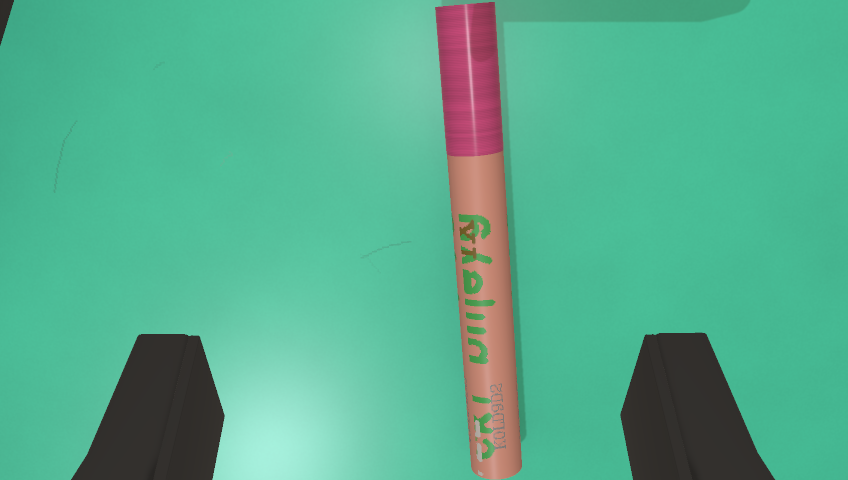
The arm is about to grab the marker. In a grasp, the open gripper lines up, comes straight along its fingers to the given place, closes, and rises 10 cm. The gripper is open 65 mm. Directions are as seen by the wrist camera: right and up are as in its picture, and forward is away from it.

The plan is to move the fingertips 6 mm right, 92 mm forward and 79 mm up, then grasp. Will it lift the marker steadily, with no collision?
Yes
